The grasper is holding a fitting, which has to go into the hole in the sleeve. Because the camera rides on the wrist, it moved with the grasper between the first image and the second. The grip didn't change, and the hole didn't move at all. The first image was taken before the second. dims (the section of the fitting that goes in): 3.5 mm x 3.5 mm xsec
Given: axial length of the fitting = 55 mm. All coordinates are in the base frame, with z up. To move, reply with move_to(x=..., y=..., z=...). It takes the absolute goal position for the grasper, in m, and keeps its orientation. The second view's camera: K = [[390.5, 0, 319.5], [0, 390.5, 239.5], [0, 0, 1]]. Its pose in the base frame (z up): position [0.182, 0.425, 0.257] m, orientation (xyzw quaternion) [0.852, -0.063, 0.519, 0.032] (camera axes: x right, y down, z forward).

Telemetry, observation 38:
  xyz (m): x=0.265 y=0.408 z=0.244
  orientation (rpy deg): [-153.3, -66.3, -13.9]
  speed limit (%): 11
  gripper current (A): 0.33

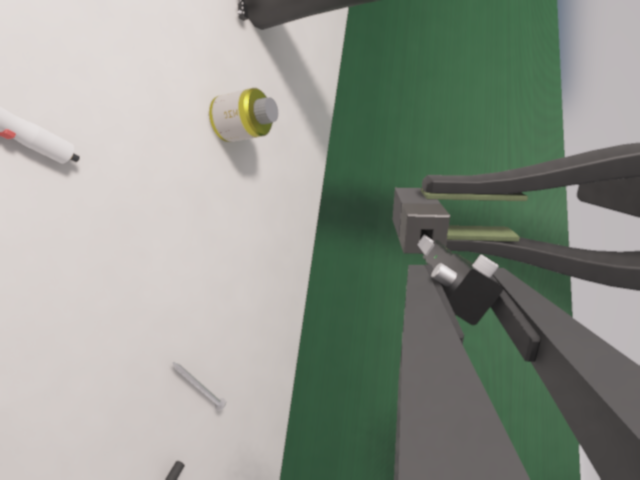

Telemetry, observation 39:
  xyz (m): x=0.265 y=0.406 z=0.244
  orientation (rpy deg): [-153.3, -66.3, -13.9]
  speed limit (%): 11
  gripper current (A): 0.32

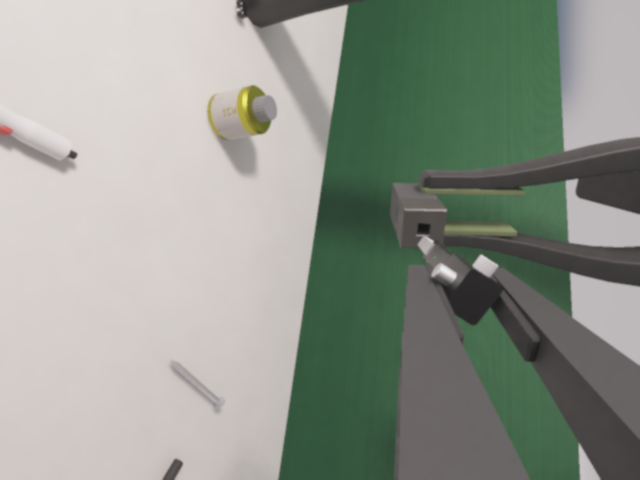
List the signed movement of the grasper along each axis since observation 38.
x=0.000 y=-0.002 z=0.000
